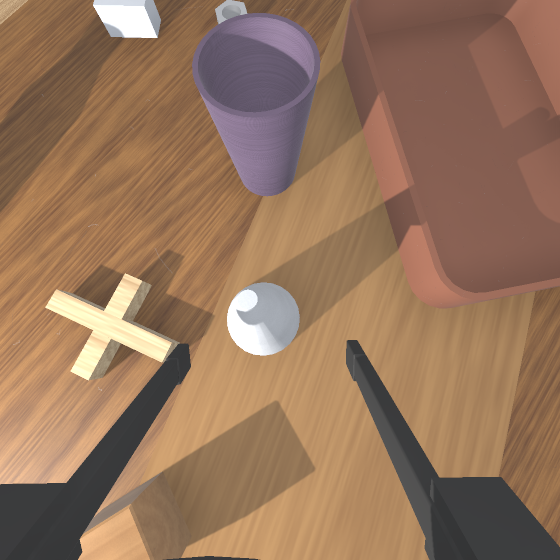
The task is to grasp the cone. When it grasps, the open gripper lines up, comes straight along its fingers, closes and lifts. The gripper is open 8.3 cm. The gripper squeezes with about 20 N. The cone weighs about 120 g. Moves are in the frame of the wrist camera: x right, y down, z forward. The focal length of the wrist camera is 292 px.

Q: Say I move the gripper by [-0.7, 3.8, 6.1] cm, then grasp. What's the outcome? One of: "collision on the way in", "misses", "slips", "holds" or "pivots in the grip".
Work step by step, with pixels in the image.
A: Open fingertips: [205, 385] and [317, 382]
Their height above the table: 3.0 cm
Way in: clear.
Between the pads: nothing. They close 2.8 cm to the side of it.
Answer: misses

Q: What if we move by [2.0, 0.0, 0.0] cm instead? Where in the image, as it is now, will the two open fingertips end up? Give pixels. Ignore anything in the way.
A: [228, 355] and [384, 352]

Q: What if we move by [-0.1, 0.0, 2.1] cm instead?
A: [198, 346] and [336, 343]

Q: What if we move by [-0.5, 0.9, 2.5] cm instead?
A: [195, 360] and [329, 357]

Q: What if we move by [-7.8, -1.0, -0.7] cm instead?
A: [32, 339] and [194, 336]
